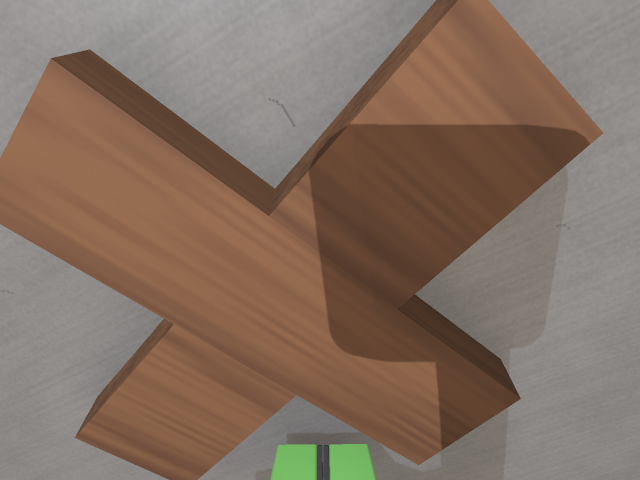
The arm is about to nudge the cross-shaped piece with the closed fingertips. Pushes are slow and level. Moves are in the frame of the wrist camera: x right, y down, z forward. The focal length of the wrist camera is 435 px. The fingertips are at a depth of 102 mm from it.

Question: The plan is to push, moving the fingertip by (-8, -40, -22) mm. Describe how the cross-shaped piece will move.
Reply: It slides along with almost no turn.

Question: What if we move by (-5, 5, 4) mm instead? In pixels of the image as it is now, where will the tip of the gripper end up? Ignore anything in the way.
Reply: (303, 477)

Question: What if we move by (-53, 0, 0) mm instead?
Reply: (97, 463)
